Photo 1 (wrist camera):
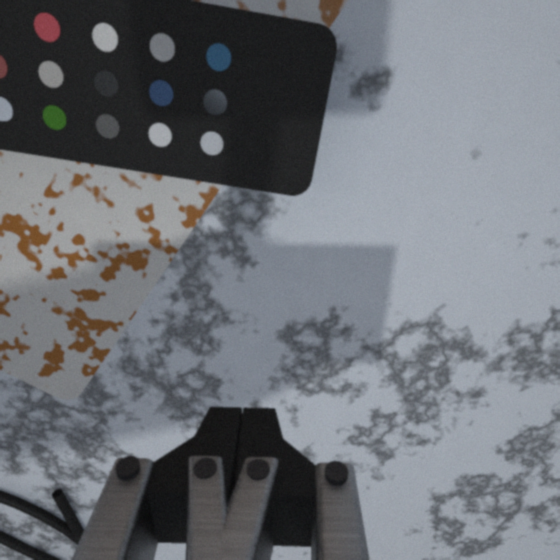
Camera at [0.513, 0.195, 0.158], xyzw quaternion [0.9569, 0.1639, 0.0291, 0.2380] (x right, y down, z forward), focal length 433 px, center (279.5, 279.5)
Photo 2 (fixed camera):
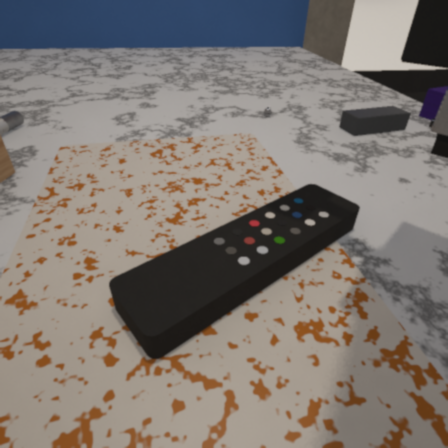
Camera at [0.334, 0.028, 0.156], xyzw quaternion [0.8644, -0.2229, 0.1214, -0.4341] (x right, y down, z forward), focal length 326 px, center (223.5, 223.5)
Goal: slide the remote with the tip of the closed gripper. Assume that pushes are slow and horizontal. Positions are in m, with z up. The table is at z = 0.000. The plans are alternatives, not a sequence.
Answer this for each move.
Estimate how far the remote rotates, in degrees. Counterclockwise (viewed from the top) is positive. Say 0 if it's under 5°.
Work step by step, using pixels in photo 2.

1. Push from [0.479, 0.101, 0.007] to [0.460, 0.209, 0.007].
Center of mass: [252, 249]
Path: [369, 291] to [245, 211]
Looking along the push, its line passes 0.031 m right of the center of mass.
Pushing on the right turns it counterclockwise.
Answer: 42

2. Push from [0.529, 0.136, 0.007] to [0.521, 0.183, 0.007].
Center of mass: [252, 249]
Path: [377, 236] to [324, 208]
Looking along the push, its line passes 0.086 m right of the center of mass.
Pushing on the right turns it counterclockwise.
Answer: 17

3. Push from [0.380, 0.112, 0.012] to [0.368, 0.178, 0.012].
Center of mass: [252, 249]
Path: [215, 341] to [149, 268]
Looking along the push, its line passes 0.065 m left of the center of mass.
Pushing on the left turns it clockwise.
Answer: -31

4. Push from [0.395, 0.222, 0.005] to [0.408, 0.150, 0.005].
Center of mass: [252, 249]
Path: [164, 228] to [226, 283]
Looking along the push, its line passes 0.031 m right of the center of mass.
Pushing on the right turns it counterclockwise.
Answer: 25

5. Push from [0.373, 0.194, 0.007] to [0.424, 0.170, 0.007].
Center of mass: [252, 249]
Path: [149, 255] to [232, 253]
The line of the push goes through the center of mass.
The fingertip meets that side 54° from head-on, so it slides along it, and the force ends up right of the center of mass.
That turns it counterclockwise.
Answer: 8

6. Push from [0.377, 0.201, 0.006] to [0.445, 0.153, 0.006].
Center of mass: [252, 249]
Path: [151, 250] to [272, 259]
Looking along the push, its line passes 0.004 m right of the center of mass.
The fingertip meets that side 45° from head-on, so it slides along it, and the force ends up right of the center of mass.
That turns it counterclockwise.
Answer: 8
